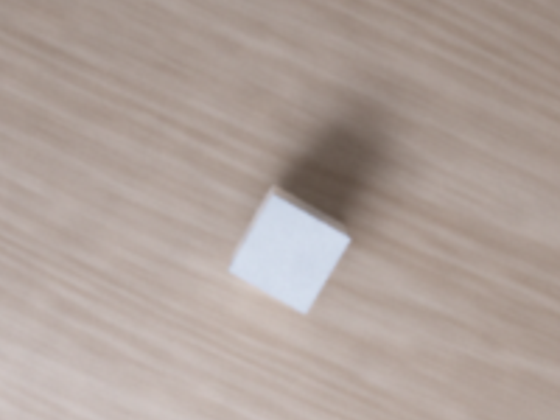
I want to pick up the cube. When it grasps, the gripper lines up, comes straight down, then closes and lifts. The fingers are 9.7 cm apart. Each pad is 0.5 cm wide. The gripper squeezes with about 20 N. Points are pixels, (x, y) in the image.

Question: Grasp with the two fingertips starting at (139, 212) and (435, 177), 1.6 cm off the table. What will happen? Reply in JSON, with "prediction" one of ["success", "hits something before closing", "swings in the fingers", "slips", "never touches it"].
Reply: {"prediction": "slips"}
